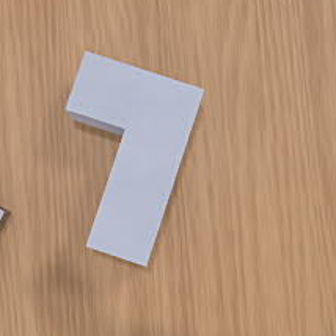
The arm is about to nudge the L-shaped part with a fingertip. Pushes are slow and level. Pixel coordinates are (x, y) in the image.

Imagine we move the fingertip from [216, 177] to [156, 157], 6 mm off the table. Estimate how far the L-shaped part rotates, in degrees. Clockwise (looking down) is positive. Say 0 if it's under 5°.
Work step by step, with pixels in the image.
In the image, it goes mostly left.
The center of mass is at [135, 150].
The push's line passes through the center of mass.
Pushing left, through the center of mass, slides it with almost no turn.
Answer: 0
